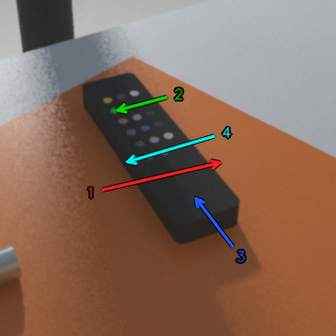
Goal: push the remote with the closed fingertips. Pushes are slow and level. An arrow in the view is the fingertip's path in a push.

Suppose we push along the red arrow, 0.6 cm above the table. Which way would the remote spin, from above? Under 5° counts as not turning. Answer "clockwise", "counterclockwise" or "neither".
counterclockwise
